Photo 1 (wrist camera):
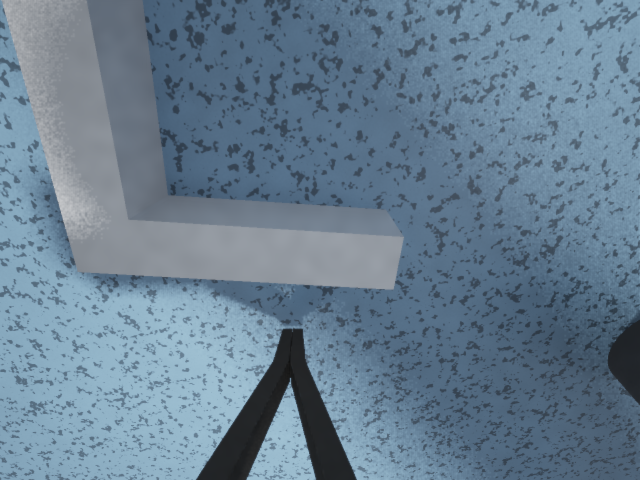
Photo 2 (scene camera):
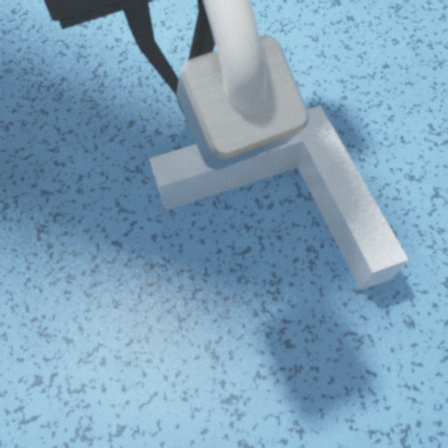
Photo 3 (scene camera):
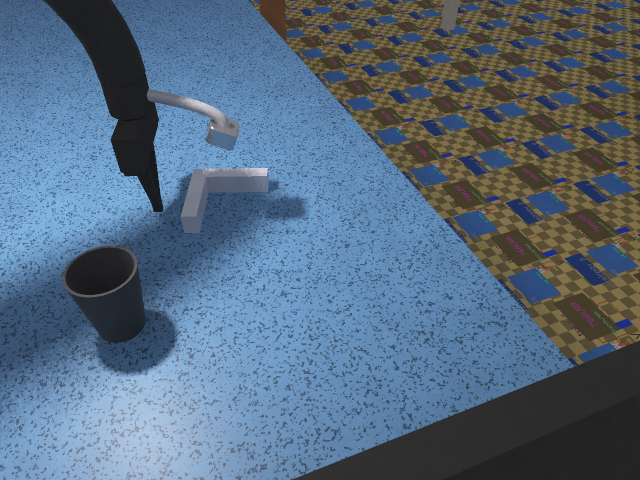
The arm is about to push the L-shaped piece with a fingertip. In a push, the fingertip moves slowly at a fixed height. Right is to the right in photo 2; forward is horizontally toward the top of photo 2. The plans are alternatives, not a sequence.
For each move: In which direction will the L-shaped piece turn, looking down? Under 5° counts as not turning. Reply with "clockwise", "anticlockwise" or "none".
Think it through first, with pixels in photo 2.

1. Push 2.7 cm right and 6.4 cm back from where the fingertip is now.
Center of mass: [287, 180]
Path: [188, 109] to [230, 193]
Looking along the push, its line passes 3.5 cm right of the center of mass.
Pushing on the right turns it counterclockwise.
Answer: anticlockwise

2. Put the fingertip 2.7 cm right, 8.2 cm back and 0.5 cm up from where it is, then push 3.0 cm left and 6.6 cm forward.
Center of mass: [287, 180]
Path: [229, 217] to [182, 125]
Looking along the push, its line passes 4.3 cm left of the center of mass.
Pushing on the left turns it clockwise.
Answer: clockwise

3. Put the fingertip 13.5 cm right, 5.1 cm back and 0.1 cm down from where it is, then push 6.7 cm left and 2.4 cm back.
Center of mass: [287, 180]
Path: [405, 174] to [299, 210]
Looking along the push, its line passes 2.0 cm left of the center of mass.
Pushing on the left turns it clockwise.
Answer: clockwise

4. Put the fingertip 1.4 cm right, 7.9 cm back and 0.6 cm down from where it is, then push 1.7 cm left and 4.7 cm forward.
Center of mass: [287, 180]
Path: [208, 220] to [183, 155]
Looking along the push, its line passes 5.3 cm left of the center of mass.
Pushing on the left turns it clockwise.
Answer: clockwise

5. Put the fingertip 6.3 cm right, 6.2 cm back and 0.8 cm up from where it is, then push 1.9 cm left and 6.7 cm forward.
Center of mass: [287, 180]
Path: [290, 183] to [254, 94]
Looking along the push, its line passes 0.1 cm left of the center of mass.
That leaves almost no lever to turn it.
Answer: none
